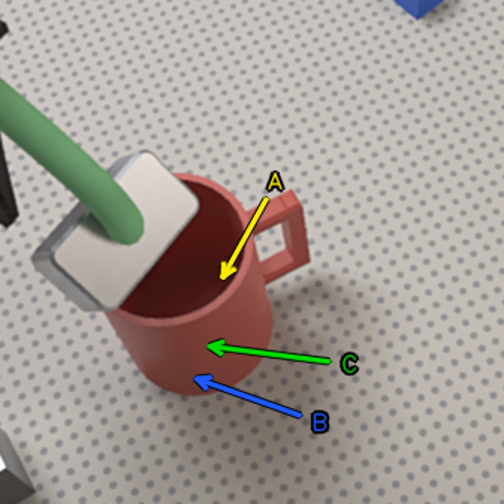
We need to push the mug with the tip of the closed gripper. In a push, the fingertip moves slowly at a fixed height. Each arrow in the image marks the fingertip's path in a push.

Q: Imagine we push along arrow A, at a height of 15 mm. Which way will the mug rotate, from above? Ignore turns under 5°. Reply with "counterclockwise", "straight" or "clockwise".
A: straight
